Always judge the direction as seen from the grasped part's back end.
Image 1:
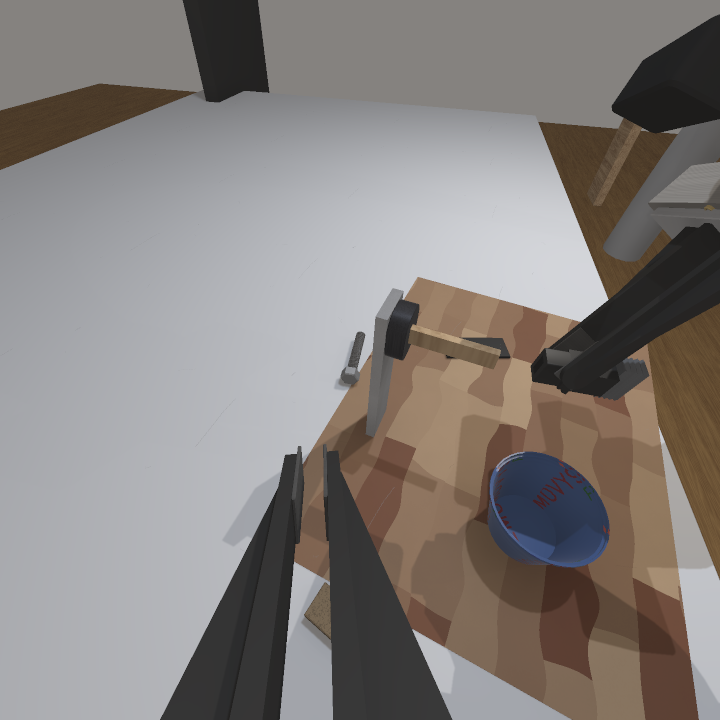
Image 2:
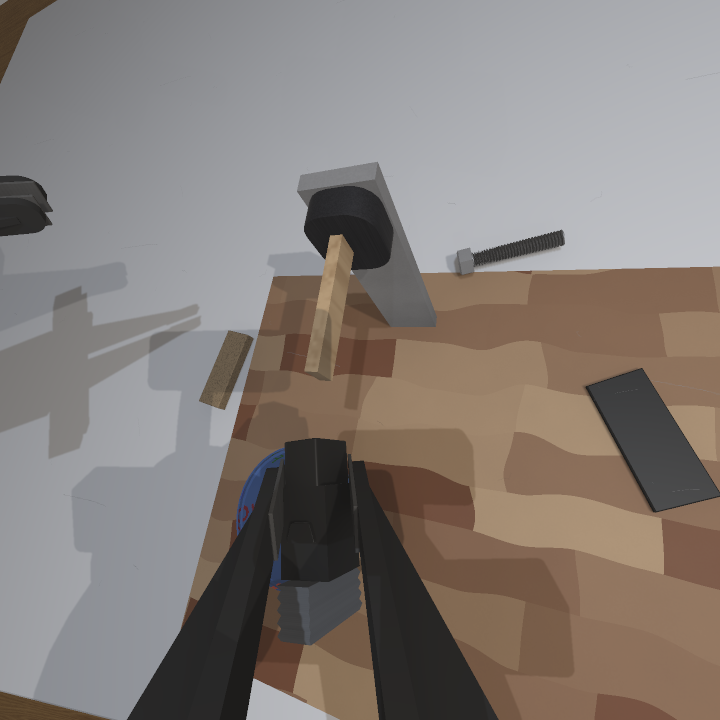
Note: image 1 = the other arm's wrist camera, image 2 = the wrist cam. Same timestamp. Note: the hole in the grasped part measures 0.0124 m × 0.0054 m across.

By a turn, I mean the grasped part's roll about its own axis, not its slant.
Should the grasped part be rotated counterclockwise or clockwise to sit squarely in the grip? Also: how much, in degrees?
clockwise, 30°
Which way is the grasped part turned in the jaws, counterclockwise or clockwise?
counterclockwise
